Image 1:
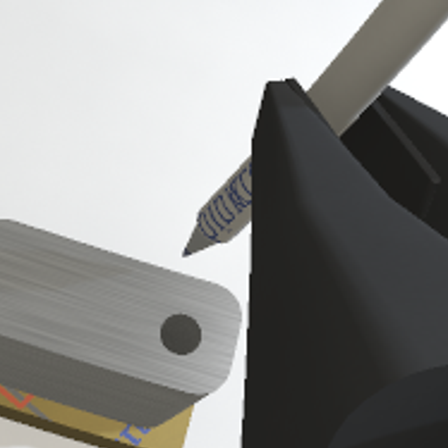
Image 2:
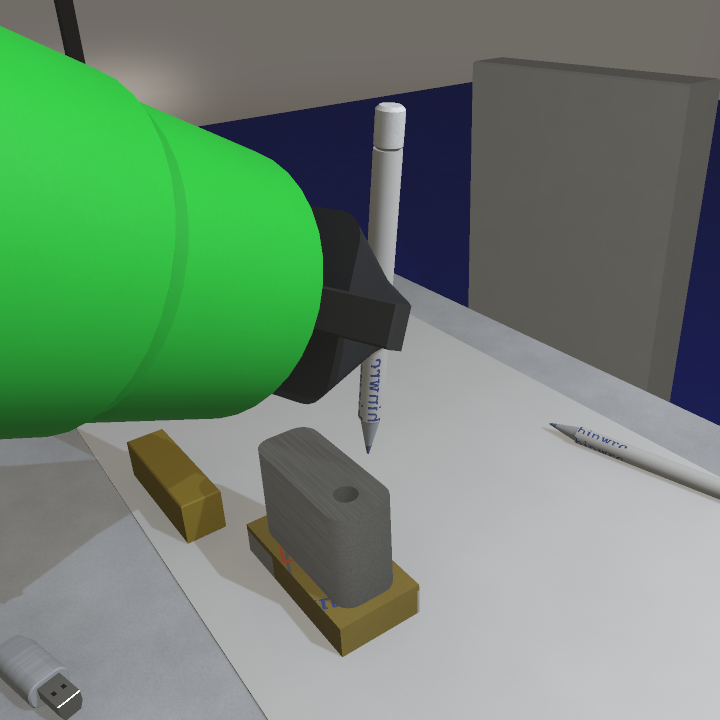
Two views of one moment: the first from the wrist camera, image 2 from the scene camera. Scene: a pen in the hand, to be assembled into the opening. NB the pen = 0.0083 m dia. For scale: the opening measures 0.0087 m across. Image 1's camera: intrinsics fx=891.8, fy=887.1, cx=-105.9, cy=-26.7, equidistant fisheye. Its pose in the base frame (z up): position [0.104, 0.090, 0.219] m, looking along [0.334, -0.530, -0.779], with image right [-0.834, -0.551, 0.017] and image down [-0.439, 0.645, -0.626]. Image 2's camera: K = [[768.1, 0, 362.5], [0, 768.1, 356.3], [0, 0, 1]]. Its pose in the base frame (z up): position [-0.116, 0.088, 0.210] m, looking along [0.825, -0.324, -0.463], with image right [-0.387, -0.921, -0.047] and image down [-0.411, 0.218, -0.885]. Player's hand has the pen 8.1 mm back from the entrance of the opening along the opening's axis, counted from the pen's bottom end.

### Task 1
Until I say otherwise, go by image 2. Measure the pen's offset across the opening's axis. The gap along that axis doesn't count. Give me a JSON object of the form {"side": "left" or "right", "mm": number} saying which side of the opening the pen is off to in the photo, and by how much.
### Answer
{"side": "right", "mm": 8.3}
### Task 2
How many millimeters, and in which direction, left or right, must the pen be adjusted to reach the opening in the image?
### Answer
8.3 mm, left
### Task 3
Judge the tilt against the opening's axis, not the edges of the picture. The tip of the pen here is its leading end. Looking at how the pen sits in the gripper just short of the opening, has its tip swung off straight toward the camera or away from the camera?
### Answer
Its tip has swung 3.0° away from the camera.
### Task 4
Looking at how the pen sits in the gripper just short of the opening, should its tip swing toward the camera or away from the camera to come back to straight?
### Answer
Its tip should swing 3.0° toward the camera.
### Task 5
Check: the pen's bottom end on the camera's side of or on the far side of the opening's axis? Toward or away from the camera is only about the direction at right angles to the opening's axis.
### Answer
far side
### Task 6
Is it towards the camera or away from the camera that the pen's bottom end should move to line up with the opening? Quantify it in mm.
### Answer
11.3 mm towards
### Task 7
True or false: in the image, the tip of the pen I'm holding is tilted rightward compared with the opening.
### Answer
False
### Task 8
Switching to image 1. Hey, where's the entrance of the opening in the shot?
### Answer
[180, 334]
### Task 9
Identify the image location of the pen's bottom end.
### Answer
[184, 255]
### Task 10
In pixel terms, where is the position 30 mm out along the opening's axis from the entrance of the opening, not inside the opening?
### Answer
[233, 284]
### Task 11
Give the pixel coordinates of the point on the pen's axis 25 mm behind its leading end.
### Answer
[239, 200]
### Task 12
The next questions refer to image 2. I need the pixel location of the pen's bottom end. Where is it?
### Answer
[367, 453]
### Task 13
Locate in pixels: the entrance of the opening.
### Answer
[345, 494]
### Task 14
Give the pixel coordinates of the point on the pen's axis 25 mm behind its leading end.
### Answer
[372, 391]
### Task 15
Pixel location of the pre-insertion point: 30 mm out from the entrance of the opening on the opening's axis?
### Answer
[340, 418]
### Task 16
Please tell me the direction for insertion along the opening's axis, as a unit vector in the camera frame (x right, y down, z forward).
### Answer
[0.05, 0.89, 0.46]
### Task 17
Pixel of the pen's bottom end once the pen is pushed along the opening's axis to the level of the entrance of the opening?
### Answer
[368, 472]
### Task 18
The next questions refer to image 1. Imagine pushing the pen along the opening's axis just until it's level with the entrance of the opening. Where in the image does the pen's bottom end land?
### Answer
[172, 269]
